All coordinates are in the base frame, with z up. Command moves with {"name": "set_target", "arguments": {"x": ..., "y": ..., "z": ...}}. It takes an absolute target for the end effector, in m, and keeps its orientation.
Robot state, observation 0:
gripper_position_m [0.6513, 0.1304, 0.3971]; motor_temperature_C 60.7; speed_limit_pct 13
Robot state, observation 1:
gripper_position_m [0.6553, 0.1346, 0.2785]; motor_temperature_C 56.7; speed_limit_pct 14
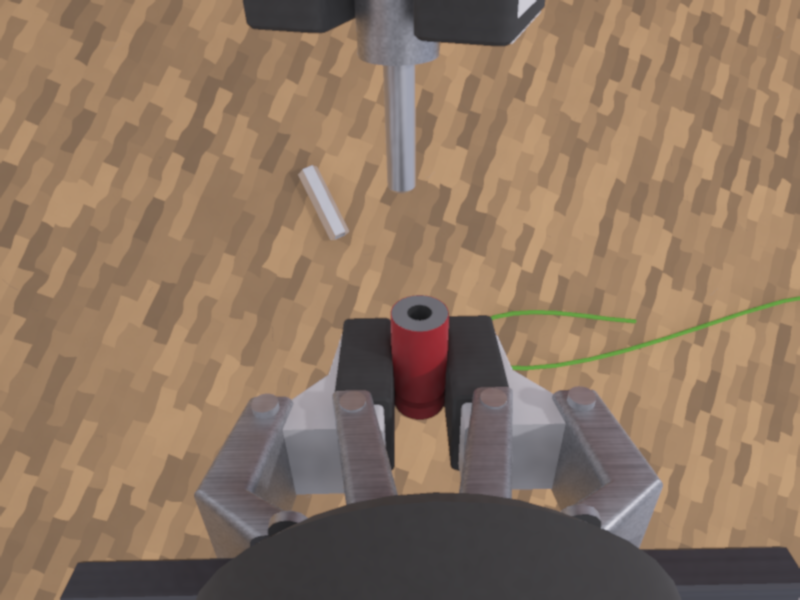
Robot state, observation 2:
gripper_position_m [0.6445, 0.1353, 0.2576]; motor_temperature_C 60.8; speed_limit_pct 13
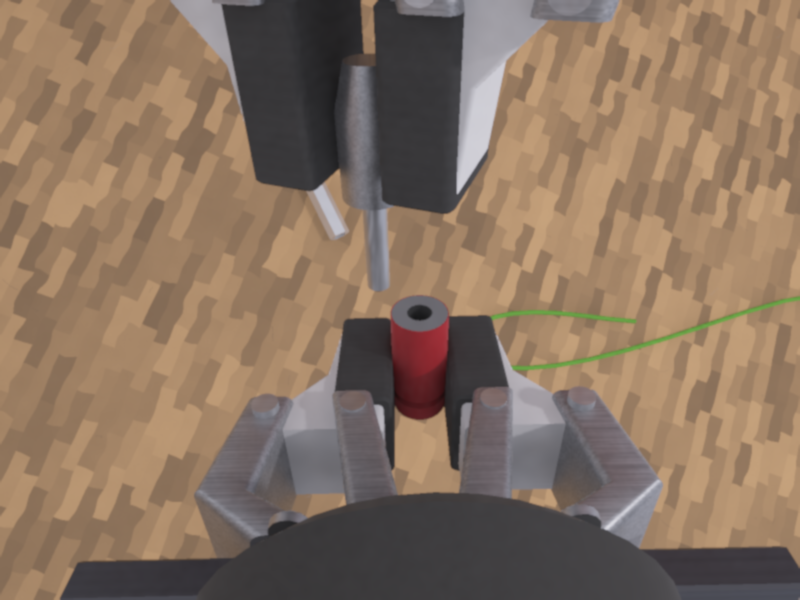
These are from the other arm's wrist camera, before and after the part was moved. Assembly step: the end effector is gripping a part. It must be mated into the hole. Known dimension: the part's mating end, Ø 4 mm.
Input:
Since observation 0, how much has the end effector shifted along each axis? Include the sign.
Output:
[-0.0068, 0.0049, -0.1395]

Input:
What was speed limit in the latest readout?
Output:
13%

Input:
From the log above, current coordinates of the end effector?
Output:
[0.6445, 0.1353, 0.2576]
